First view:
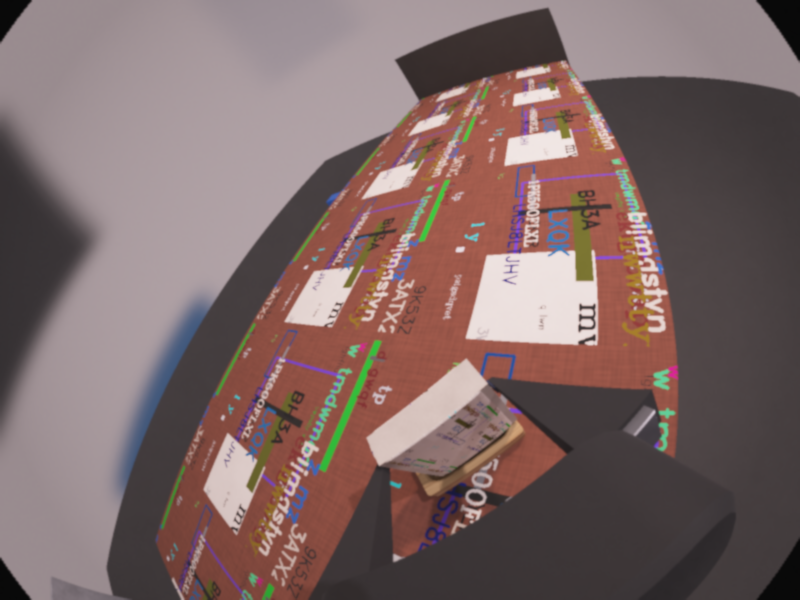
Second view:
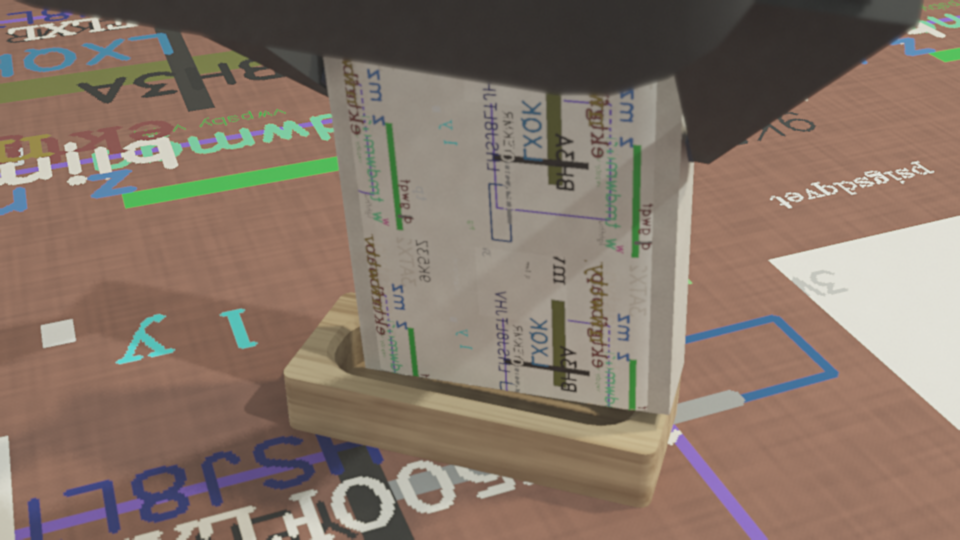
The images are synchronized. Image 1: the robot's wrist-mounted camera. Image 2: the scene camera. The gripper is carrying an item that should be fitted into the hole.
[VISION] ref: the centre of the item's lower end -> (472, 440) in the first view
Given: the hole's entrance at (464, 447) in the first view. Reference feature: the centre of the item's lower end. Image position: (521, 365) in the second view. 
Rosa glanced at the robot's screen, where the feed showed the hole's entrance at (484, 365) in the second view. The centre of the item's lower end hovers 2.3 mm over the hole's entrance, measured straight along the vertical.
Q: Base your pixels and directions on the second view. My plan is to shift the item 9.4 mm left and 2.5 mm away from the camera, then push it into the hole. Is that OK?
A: Not yet. Tilt the item's tail end 3° right, pivoting on its leading end. Then make that move, and push it straight in.
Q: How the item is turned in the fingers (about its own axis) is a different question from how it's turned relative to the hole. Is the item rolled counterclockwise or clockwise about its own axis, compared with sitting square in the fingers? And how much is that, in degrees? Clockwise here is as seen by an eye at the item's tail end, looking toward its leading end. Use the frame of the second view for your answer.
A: 0°
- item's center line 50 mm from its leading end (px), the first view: (450, 429)
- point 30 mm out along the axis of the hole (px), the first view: (452, 441)
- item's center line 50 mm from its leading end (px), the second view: (513, 191)
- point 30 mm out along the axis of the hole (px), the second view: (484, 267)
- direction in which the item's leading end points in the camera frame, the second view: [0.05, 0.85, 0.53]
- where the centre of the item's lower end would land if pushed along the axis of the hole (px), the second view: (521, 372)
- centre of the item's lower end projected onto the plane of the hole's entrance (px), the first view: (473, 440)
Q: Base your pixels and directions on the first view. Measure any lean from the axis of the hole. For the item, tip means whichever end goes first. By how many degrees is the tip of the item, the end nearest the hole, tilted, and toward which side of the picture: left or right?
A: 3° to the right
